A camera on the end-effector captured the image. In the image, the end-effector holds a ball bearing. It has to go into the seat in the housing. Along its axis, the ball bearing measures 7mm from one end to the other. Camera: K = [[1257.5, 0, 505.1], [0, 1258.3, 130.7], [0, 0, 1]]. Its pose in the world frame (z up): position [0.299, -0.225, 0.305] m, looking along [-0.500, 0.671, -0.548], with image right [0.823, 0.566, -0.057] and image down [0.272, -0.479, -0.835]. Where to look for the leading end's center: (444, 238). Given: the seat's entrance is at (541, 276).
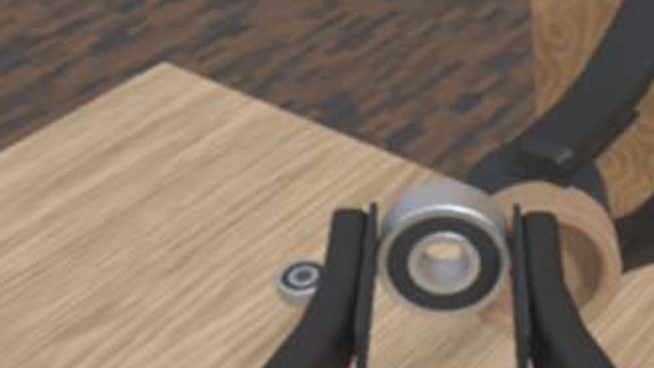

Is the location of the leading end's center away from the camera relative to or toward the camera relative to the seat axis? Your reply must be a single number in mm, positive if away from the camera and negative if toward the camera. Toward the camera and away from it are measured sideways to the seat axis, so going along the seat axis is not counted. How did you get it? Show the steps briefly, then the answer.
Leading end at (444, 238), seat at (541, 276)
Gap along the axis ≈ 11.4 mm
Pushed straight in, it lands at (445, 198)
Its miss has a component of 81.4 px toward the camera
Scale that way ≈ 5.14 px/mm
Offset = 81.4 / 5.14 = 15.8 mm
=> -15.8

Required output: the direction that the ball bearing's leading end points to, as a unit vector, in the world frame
[-0.59, 0.80, -0.08]

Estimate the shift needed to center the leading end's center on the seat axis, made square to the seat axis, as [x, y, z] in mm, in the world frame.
[12.5, 7.6, -16.2]

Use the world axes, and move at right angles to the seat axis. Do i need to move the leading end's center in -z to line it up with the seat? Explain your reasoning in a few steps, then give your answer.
Move right ≈ 15.1 mm, along [0.80, 0.59, -0.03]
Move away from the camera ≈ 15.8 mm, along [0.02, -0.08, -1.00]
z: 15.1 × -0.03 + 15.8 × -1.0 = -16.3 mm
=> yes

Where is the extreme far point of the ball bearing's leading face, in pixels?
(448, 292)

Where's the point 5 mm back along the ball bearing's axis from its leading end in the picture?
(444, 256)

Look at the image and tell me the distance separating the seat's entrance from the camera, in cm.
21.0 cm

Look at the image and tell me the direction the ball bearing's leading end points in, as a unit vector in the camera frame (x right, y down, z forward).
[-0.03, -0.48, 0.88]

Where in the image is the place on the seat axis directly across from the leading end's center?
(545, 318)

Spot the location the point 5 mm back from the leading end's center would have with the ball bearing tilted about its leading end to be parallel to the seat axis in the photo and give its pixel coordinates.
(444, 256)
